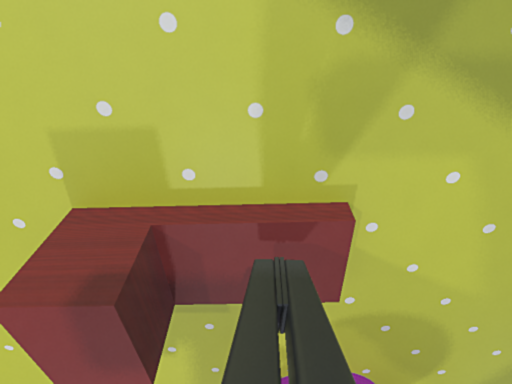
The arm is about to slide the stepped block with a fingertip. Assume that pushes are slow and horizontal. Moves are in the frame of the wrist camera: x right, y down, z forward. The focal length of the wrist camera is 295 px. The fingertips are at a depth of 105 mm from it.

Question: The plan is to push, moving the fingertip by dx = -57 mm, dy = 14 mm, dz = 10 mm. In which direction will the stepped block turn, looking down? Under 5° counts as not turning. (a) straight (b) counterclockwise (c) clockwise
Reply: a

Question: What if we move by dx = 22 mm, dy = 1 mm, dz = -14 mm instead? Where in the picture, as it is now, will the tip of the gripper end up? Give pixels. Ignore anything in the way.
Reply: (351, 285)

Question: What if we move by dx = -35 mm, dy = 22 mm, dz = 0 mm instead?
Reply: (178, 333)

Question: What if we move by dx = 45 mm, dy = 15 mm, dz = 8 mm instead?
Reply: (393, 306)

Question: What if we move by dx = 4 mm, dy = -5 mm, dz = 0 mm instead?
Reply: (289, 257)

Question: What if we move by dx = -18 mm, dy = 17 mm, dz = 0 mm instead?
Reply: (226, 317)

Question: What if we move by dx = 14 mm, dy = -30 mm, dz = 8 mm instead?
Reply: (312, 186)
